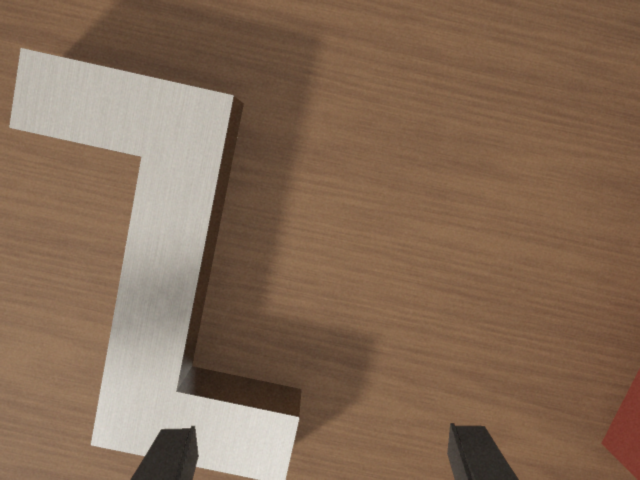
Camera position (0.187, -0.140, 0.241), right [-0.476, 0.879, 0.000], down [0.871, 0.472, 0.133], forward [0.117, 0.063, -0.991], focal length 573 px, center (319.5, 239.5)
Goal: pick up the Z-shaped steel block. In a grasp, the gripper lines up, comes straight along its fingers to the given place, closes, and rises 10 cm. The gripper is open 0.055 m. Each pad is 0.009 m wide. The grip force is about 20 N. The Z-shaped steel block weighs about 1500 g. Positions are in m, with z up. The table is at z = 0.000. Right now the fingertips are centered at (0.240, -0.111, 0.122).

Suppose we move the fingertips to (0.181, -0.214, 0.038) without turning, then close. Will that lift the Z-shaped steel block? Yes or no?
No

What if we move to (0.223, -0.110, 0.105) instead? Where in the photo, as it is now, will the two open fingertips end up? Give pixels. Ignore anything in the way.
(246, 352) and (471, 349)

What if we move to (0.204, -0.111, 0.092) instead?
(282, 274) and (491, 272)
